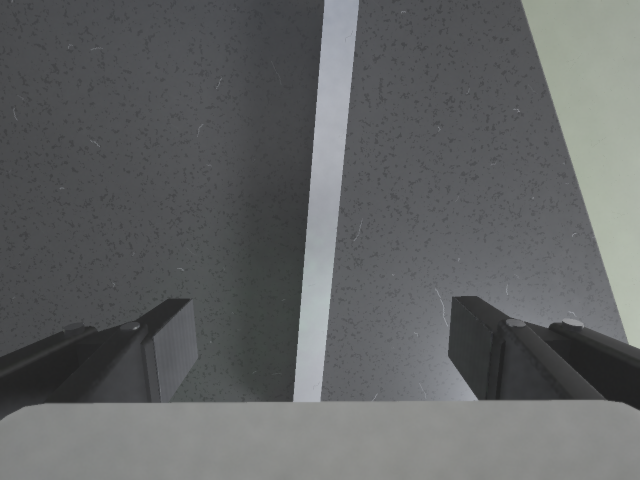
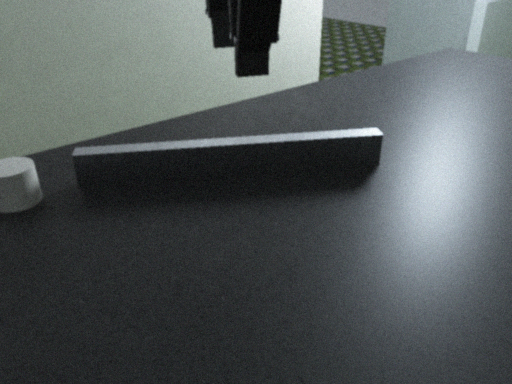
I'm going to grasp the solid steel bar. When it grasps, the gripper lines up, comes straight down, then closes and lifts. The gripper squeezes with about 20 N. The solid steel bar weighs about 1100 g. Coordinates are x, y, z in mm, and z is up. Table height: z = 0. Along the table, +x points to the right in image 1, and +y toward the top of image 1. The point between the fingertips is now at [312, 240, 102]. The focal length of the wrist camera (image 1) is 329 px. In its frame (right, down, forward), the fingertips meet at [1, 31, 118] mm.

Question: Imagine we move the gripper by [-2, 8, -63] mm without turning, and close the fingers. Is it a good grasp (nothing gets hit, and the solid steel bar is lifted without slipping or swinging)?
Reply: No

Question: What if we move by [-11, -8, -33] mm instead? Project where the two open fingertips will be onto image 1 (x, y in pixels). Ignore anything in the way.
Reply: [200, 312] and [397, 310]

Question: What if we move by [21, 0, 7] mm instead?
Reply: [251, 337] and [520, 335]

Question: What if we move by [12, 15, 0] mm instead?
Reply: [226, 287] and [488, 285]

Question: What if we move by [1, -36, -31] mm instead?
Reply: [228, 368] and [421, 366]

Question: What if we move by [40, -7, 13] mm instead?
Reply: [306, 367] and [587, 365]

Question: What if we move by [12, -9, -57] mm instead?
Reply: [258, 295] and [429, 293]

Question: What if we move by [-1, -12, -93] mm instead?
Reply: [248, 278] and [390, 277]

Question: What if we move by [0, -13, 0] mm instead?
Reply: [198, 361] and [447, 360]
